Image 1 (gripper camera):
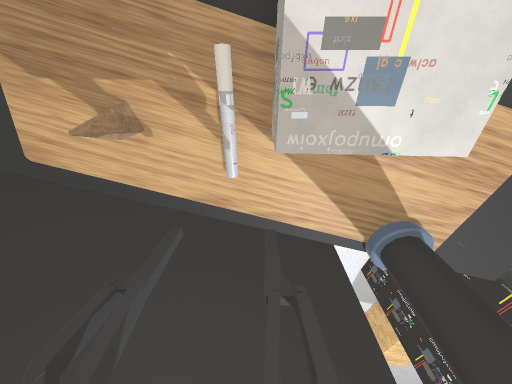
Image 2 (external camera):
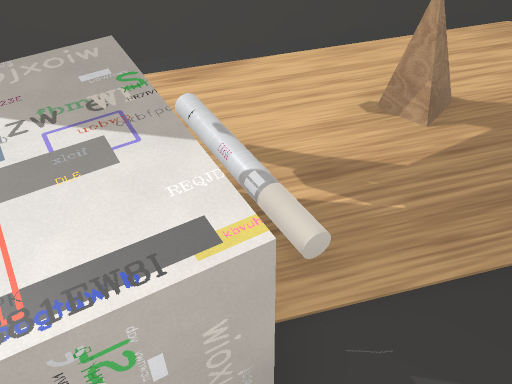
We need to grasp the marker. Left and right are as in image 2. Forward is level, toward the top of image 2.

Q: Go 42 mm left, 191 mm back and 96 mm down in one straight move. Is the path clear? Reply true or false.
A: false
